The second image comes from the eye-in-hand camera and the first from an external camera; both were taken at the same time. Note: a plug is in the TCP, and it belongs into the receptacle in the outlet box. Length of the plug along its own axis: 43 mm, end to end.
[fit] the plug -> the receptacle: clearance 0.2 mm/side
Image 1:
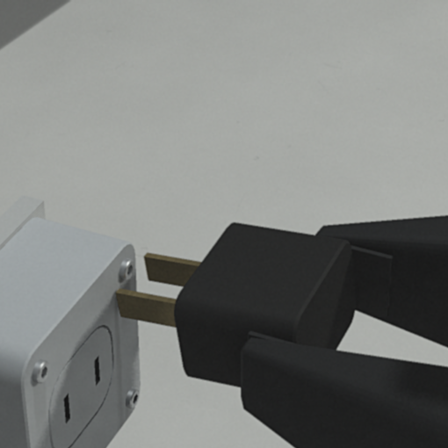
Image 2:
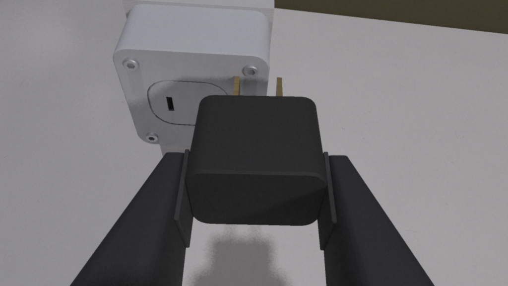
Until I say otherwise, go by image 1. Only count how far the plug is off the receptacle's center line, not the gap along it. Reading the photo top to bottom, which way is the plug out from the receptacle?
Toward the top
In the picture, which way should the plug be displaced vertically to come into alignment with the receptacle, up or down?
Down
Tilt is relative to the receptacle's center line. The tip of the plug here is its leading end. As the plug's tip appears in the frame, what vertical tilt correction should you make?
Tip tilted up
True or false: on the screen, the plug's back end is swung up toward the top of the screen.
True
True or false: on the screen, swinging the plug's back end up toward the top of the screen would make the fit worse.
True
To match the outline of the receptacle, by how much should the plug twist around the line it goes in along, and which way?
Clockwise, 3°.
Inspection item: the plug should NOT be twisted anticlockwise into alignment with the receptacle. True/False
True
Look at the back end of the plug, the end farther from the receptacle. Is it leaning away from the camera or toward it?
Toward it
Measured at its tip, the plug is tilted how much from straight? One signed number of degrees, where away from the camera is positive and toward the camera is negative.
+5°
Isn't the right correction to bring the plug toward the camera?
Yes
